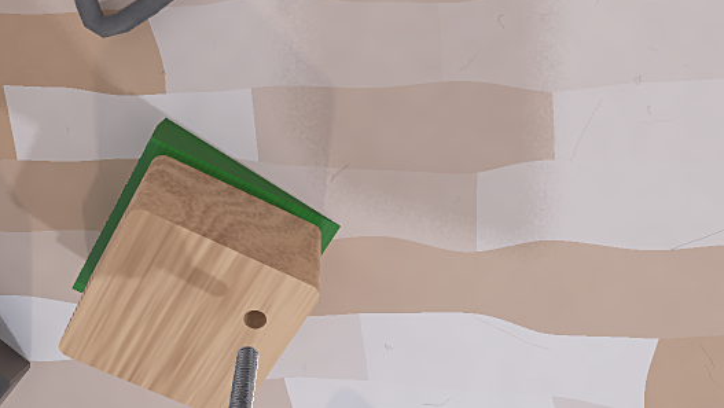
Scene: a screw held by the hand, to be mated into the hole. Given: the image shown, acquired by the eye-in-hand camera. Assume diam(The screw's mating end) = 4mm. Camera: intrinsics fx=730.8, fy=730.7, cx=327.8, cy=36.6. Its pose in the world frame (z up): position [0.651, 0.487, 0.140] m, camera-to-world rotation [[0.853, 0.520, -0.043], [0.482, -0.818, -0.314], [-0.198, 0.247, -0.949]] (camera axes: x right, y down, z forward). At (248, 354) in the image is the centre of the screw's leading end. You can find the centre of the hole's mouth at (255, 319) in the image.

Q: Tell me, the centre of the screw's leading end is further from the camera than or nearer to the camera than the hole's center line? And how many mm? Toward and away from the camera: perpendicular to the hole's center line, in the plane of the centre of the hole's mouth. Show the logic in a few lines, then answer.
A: Leading end at (248, 354), hole at (255, 319)
Gap along the axis ≈ 11.7 mm
Pushed straight in, it lands at (254, 308)
Its miss has a component of 11.4 px nearer to the camera
Scale that way ≈ 4.11 px/mm
Offset = 11.4 / 4.11 = 2.8 mm
=> nearer, 2.8 mm
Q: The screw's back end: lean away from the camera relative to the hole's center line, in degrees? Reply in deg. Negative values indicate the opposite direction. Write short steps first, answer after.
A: Leading end at (248, 354)
10 mm back along its center line: (241, 399)
If it were straight, that would be at (241, 399)
The difference has a component of 0.0 px further from the camera
At about 4.56 px/mm, that's 0.0 / 4.56 = 0.0 mm
Its back end leans asin(0.0 / 10) = 0° that way
=> 0
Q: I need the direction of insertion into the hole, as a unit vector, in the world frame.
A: [-0.22, 0.00, -0.98]
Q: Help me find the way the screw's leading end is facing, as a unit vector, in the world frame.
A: [-0.22, 0.00, -0.98]
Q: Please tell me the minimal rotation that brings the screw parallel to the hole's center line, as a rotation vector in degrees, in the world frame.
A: [0, 0, 0]
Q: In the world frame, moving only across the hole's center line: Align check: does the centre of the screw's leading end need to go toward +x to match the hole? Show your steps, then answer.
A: Move to the right ≈ 0.4 mm, along [0.92, 0.35, -0.20]
Move further from the camera ≈ 2.8 mm, along [0.34, -0.94, -0.08]
x: 0.4 × 0.92 + 2.8 × 0.34 = 1.3 mm
=> yes
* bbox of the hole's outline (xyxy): [243, 310, 266, 328]
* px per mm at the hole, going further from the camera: 4.1
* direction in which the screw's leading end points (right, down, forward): [0.01, -0.35, 0.94]
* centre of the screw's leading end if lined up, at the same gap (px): (248, 366)
